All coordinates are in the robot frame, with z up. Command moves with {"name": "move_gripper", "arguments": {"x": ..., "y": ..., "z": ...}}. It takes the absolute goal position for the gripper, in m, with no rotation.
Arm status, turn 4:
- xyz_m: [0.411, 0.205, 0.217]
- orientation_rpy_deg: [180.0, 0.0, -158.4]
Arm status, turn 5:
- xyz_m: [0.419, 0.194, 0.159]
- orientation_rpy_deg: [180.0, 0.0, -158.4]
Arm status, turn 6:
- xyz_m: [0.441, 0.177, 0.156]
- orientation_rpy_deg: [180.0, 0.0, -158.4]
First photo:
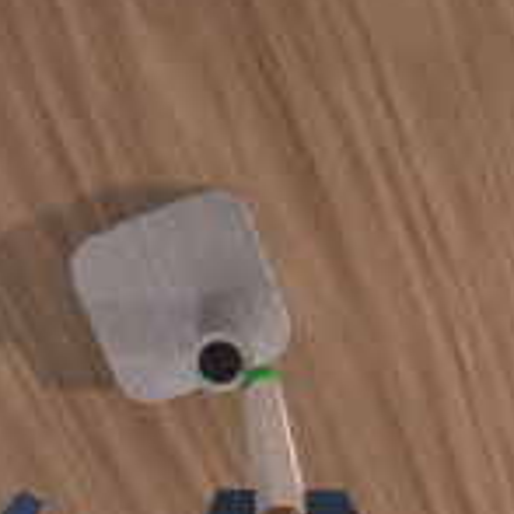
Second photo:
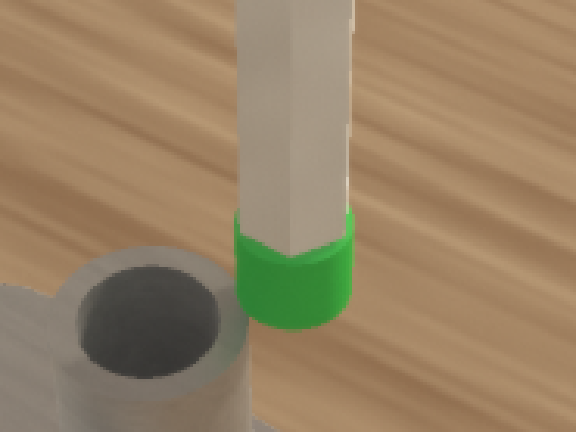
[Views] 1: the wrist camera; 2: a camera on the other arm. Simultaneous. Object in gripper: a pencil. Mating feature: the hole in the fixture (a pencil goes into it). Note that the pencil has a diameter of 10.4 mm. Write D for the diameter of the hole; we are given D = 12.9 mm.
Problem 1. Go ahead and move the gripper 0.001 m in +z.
{"name": "move_gripper", "arguments": {"x": 0.441, "y": 0.177, "z": 0.157}}
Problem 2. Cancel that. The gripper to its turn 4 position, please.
{"name": "move_gripper", "arguments": {"x": 0.411, "y": 0.205, "z": 0.217}}
